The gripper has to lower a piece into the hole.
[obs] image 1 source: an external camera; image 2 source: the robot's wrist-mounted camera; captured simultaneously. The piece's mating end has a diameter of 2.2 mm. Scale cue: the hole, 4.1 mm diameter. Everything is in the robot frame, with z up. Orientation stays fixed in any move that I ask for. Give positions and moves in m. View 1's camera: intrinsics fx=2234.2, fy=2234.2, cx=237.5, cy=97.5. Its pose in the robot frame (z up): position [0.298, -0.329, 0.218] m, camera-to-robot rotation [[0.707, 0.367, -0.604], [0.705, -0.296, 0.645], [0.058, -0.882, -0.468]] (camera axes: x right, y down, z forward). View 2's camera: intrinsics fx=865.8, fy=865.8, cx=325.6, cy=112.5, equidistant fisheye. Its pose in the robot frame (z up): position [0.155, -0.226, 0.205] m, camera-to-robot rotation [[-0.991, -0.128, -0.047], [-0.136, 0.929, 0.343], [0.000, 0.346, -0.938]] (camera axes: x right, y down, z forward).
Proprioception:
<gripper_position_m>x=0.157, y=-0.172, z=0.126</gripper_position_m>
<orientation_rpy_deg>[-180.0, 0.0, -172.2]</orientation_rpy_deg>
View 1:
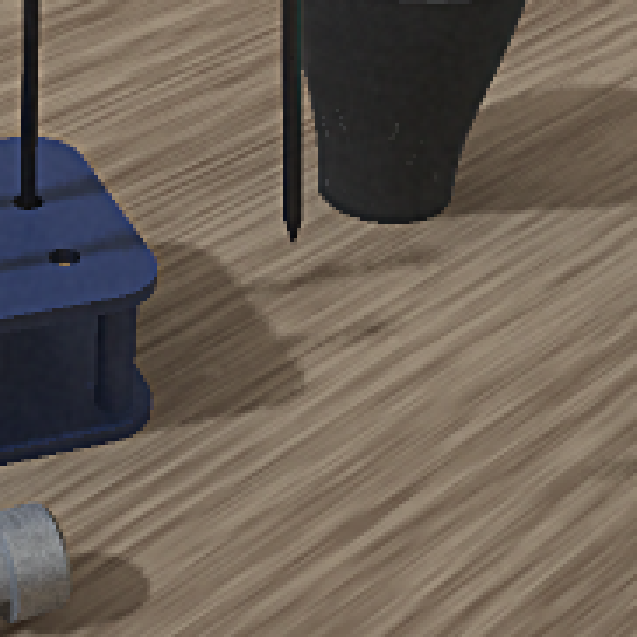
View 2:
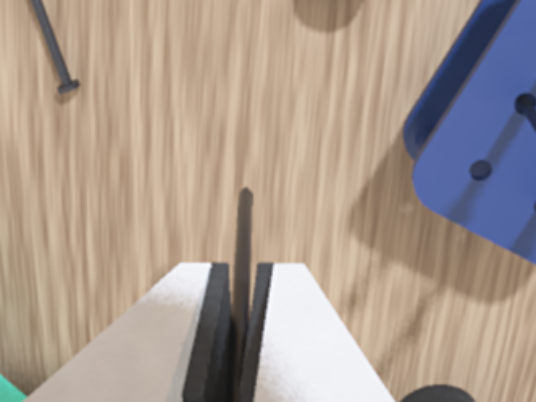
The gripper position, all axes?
x=0.157, y=-0.172, z=0.126
